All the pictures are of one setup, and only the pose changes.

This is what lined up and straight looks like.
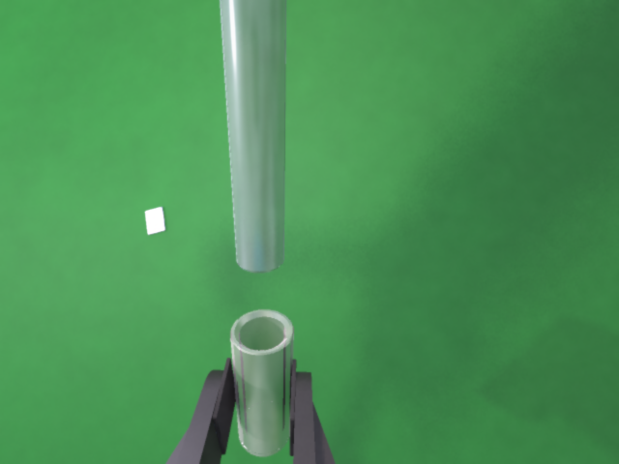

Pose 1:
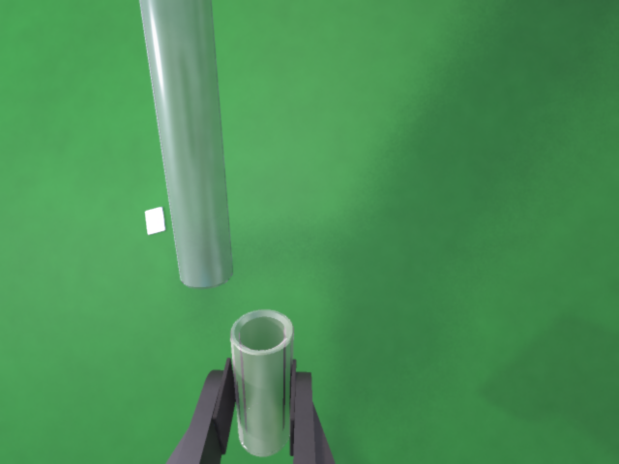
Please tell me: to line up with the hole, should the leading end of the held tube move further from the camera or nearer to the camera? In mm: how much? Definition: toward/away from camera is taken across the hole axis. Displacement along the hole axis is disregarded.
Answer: 4 mm further
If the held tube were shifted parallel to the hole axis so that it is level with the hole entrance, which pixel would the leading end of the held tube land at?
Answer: x=215, y=344

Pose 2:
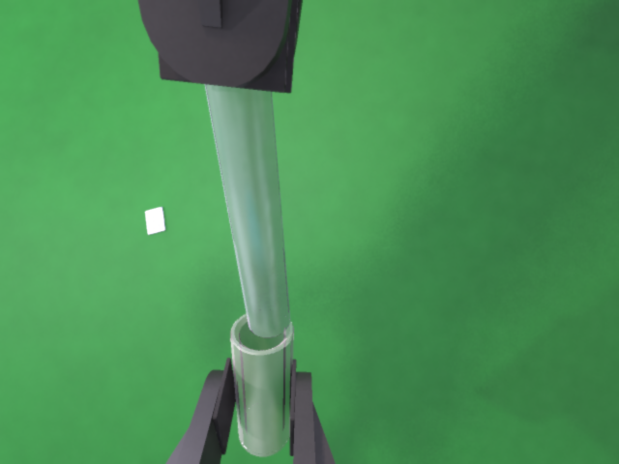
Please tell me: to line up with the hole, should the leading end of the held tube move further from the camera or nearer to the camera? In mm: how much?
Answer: 1 mm nearer
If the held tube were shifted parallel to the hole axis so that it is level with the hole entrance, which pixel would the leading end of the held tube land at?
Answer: x=269, y=326

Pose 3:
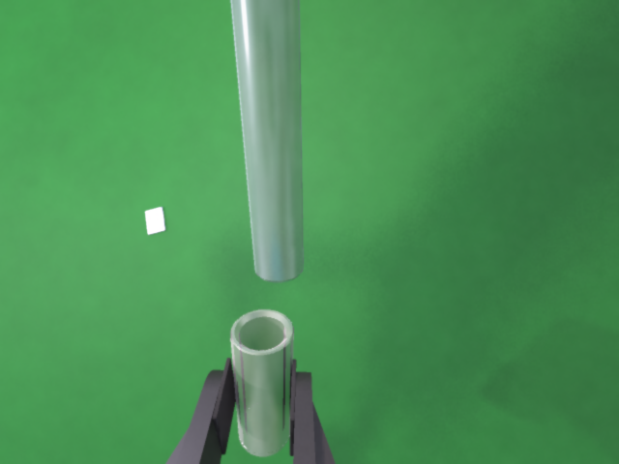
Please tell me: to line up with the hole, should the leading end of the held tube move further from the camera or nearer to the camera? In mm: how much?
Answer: 4 mm further
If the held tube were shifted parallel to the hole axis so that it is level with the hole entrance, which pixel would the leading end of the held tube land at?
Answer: x=279, y=337

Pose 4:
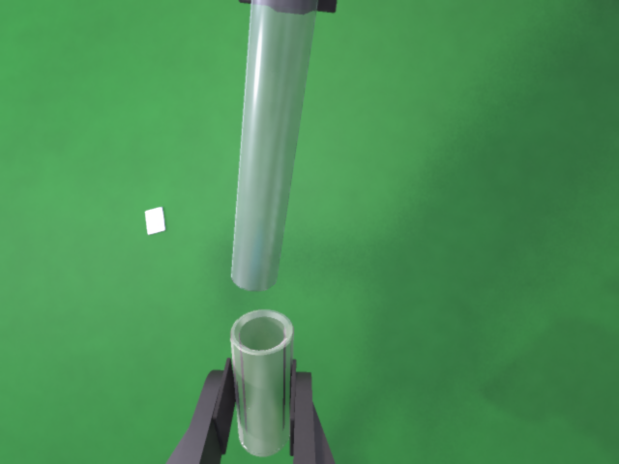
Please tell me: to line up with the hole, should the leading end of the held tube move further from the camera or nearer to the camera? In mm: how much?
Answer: 1 mm nearer
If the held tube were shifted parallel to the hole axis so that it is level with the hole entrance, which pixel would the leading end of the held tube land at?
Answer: x=256, y=327

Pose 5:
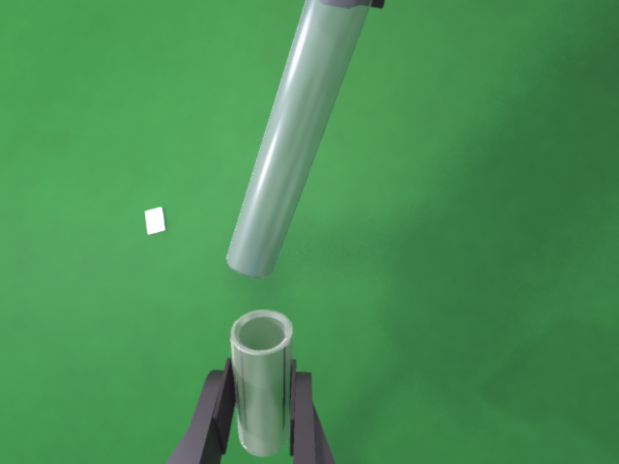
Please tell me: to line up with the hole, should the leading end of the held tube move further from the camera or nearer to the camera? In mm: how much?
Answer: 1 mm further
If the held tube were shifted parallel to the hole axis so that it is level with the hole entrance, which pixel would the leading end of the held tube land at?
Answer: x=252, y=333

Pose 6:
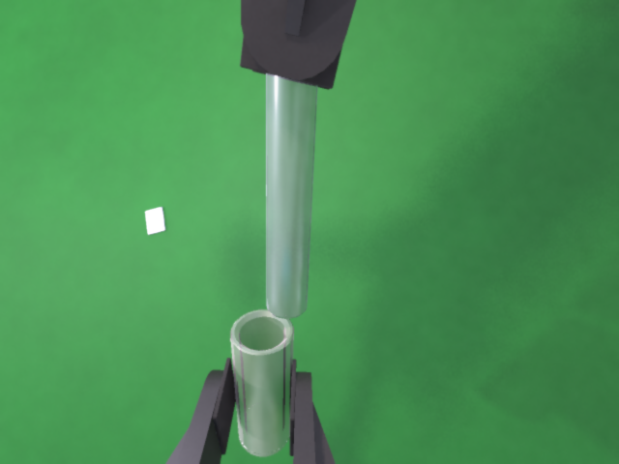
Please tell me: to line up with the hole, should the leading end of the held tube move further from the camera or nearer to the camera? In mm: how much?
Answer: 6 mm nearer
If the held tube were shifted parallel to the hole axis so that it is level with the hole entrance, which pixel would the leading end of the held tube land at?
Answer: x=286, y=316

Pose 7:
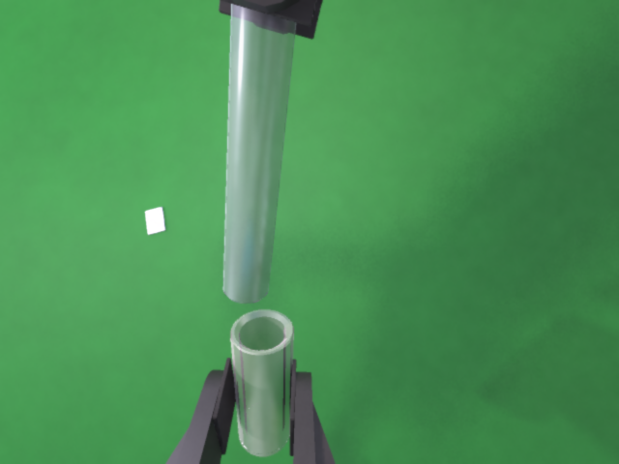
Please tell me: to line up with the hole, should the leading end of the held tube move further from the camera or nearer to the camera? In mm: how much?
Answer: 1 mm nearer
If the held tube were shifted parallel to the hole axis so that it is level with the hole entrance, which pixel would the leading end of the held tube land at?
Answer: x=248, y=328
